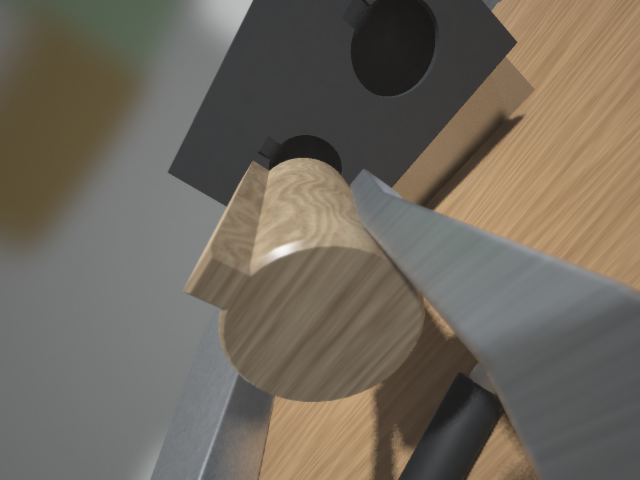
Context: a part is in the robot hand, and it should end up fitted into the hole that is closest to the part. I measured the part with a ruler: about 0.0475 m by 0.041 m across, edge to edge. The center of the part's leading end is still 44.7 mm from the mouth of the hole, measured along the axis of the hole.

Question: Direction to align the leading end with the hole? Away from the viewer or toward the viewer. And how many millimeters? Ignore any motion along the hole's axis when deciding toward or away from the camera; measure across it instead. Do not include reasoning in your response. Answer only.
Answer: 0.2 mm toward

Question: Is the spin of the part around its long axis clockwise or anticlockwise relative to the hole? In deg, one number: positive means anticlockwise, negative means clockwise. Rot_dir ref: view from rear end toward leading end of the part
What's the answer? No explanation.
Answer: +1

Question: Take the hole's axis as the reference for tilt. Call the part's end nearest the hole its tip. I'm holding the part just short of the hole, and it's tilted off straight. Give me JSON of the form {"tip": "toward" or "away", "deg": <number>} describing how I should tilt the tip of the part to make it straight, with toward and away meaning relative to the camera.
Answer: {"tip": "toward", "deg": 5}

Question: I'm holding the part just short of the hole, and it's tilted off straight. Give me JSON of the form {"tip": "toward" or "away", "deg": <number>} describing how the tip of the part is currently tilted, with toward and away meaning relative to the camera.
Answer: {"tip": "away", "deg": 5}

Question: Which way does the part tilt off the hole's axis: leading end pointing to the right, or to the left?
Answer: left

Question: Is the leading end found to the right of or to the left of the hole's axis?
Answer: left

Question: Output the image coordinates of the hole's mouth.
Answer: (305, 173)

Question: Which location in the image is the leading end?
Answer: (303, 206)

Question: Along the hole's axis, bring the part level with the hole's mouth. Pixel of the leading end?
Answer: (303, 174)

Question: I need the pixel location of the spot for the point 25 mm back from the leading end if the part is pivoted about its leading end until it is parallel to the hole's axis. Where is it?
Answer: (303, 234)
